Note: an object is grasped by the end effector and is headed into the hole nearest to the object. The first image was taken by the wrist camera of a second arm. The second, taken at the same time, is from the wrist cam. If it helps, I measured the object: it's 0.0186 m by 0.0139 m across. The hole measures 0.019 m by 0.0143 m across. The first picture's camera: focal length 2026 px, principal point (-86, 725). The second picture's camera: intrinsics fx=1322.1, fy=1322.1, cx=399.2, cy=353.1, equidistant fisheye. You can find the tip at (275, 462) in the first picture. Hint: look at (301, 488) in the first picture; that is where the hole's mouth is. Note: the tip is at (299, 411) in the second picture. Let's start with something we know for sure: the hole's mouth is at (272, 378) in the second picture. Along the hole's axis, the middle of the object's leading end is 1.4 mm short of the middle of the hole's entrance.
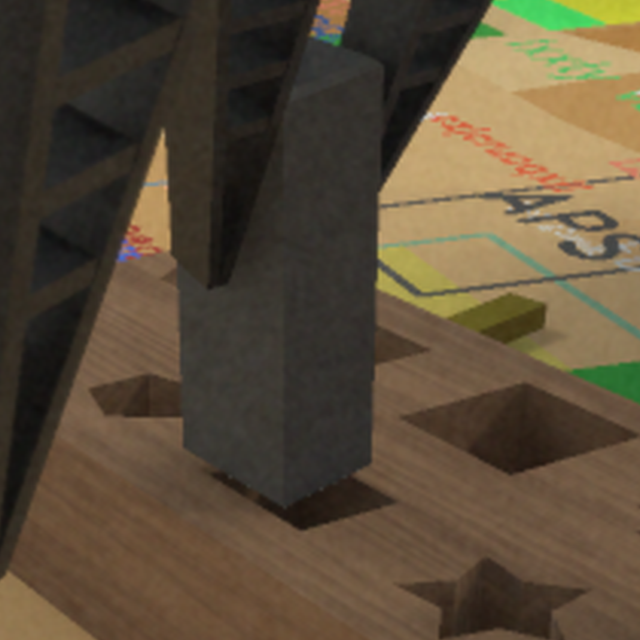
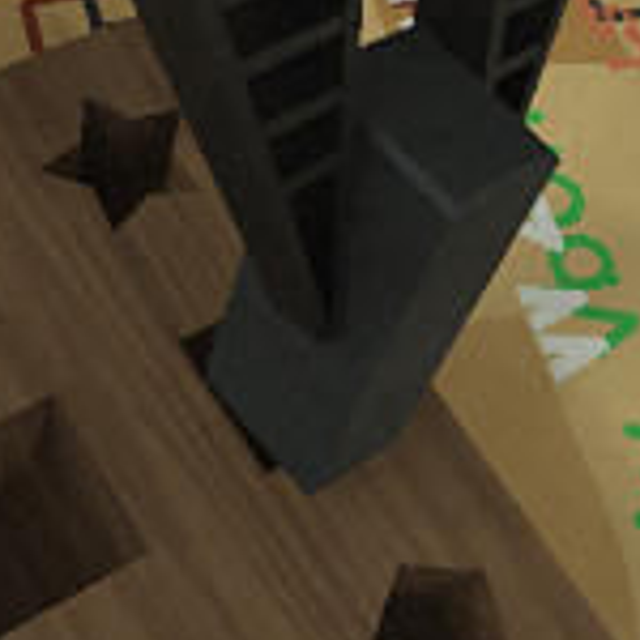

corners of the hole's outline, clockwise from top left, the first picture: (207, 474), (302, 448), (399, 502), (300, 531)
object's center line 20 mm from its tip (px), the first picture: (275, 315)
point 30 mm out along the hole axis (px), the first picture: (315, 247)
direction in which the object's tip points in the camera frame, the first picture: [0.11, 0.78, 0.62]
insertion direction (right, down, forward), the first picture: [0.05, 0.85, 0.52]
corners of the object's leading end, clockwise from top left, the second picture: (213, 382), (292, 335), (385, 439), (307, 492)
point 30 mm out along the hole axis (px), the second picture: (321, 250)
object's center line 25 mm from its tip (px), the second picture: (356, 285)
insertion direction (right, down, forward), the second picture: [-0.24, 0.43, 0.87]
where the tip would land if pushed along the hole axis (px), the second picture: (297, 416)
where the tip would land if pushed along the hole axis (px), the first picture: (275, 472)
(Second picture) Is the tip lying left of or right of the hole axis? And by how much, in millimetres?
4.3 mm right
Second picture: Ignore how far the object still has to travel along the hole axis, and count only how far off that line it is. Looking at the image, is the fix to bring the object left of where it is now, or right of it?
The fix is to bring it left.
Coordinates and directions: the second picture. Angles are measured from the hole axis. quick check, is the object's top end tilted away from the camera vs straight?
yes
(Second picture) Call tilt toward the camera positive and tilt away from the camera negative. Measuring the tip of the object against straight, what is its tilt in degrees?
+8°
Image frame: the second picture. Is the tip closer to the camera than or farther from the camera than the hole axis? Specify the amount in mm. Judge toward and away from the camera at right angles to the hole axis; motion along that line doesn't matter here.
3.2 mm closer
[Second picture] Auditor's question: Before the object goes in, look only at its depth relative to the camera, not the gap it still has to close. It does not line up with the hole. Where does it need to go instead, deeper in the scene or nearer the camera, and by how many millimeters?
Deeper in the scene, 3.2 mm
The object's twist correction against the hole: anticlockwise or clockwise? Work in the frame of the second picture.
The twist correction is clockwise.
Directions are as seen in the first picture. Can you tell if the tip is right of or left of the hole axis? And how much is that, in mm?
3.2 mm left
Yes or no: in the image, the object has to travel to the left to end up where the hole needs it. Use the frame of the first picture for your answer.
No
